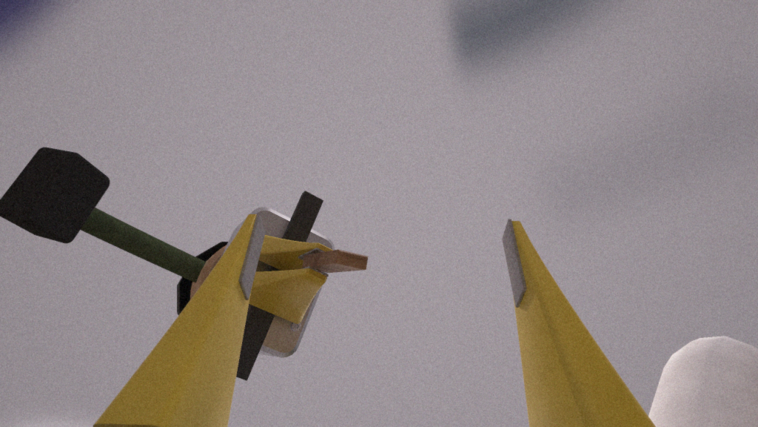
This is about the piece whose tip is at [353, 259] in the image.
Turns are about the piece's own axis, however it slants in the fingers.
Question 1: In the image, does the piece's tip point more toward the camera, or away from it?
toward

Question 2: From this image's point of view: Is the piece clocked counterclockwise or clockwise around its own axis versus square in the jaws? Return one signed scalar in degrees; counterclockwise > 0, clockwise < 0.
+14

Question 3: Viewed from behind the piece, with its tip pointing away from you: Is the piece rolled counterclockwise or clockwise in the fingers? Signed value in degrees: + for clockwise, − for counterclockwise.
+14
